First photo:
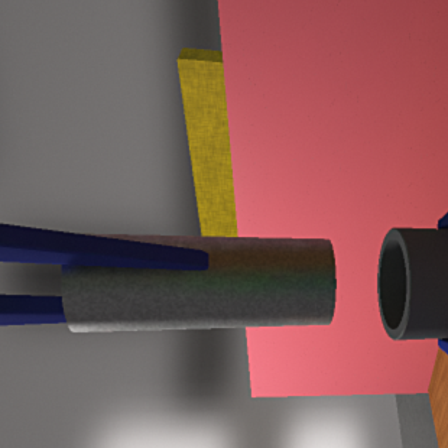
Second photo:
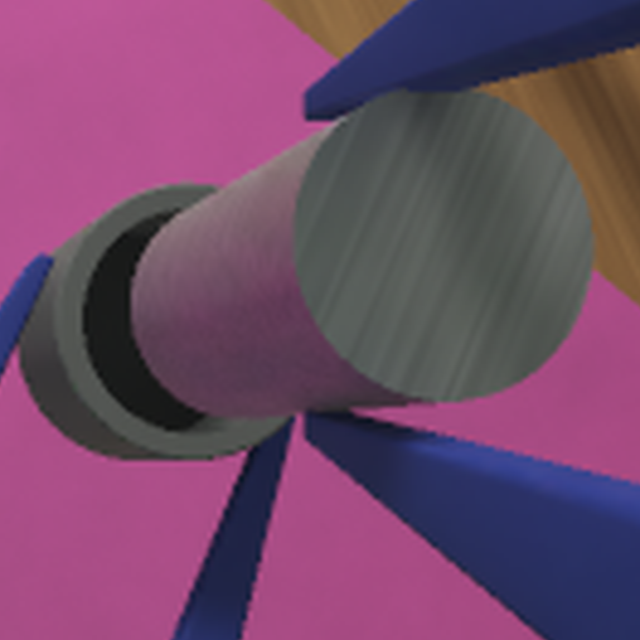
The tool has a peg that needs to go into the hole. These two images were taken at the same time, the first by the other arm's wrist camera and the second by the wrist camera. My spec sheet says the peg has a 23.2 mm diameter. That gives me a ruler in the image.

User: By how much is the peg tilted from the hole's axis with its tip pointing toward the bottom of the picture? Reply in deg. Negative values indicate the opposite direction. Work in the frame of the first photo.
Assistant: 0
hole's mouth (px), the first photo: [392, 284]
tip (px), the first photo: [327, 281]
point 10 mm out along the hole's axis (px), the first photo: [357, 284]
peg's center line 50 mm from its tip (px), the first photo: [120, 282]
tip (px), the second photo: [240, 307]
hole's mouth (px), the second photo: [194, 320]
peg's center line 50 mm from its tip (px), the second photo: [401, 256]
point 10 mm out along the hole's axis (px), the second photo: [215, 313]
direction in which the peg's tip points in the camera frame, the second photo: [-0.24, 0.09, 0.97]
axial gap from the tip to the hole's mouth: 18 mm
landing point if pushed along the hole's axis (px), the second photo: [200, 320]
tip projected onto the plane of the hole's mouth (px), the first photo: [391, 281]

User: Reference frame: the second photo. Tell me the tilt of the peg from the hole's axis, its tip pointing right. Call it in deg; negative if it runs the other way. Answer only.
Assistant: 0
